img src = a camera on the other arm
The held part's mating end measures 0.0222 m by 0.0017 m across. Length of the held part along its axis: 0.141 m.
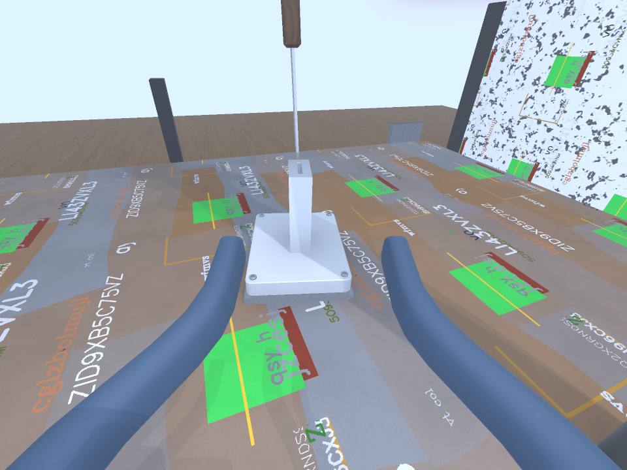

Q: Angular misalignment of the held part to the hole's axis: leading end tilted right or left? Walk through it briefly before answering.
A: Leading end at (297, 158)
50 mm back along its center line: (294, 87)
If it were straight, that would be at (297, 87)
The difference has a component of 3.1 px left
At about 1.45 px/mm, that's 3.1 / 1.45 = 2.1 mm
Its back end leans asin(2.1 / 50) = 2° that way, so its leading end points right
So: right

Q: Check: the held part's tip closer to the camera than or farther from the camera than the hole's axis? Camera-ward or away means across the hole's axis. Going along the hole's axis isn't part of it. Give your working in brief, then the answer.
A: Leading end at (297, 158), hole at (299, 167)
Gap along the axis ≈ 1.6 mm
Pushed straight in, it lands at (297, 159)
Its miss has a component of 7.8 px farther from the camera
Scale that way ≈ 0.45 px/mm
Offset = 7.8 / 0.45 = 17.3 mm
So: farther

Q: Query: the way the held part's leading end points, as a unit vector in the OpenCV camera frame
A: [0.01, 0.83, 0.56]

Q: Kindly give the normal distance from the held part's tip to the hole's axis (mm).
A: 17.4 mm
